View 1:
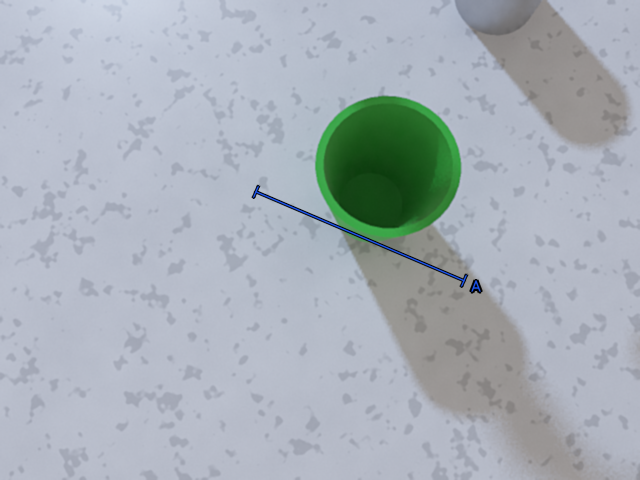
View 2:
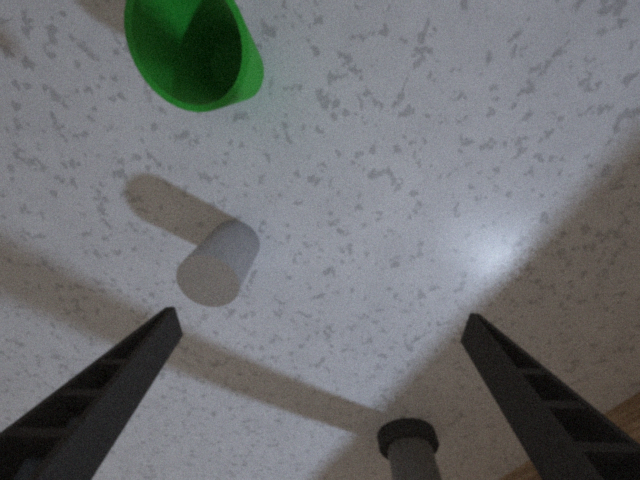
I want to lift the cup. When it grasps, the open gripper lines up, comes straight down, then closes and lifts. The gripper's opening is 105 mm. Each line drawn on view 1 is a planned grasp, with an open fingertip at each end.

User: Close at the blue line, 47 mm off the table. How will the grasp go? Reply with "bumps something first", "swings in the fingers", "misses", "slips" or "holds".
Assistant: slips

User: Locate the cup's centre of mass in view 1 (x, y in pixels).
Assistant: (377, 189)
